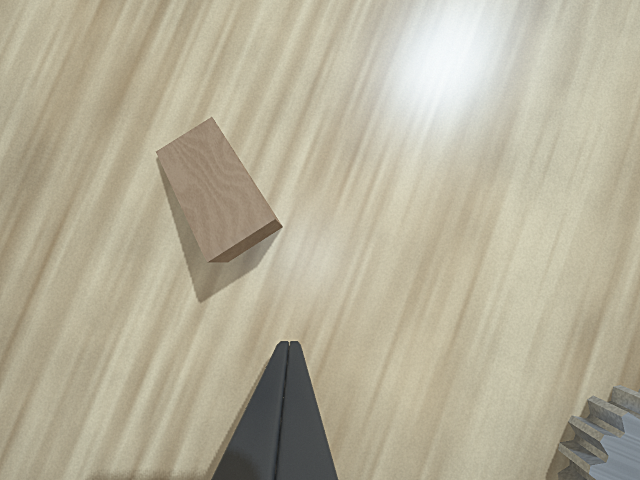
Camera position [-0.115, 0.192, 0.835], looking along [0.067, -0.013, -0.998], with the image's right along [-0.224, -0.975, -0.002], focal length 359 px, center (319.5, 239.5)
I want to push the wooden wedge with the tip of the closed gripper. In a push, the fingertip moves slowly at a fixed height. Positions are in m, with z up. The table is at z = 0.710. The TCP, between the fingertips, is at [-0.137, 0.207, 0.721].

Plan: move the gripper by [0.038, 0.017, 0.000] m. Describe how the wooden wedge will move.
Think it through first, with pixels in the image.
The push goes from [289, 345] to [210, 239].
In the image, it goes mostly up.
The center of mass is at [223, 200].
The push's line passes left of the center of mass.
Pushing up, left of the center of mass, turns it clockwise.
Answer: It slides, and turns clockwise by about 15° (seen from above).

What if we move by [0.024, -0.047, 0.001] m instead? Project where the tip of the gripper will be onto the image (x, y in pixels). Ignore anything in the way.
[417, 234]

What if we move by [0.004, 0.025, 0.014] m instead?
[189, 365]
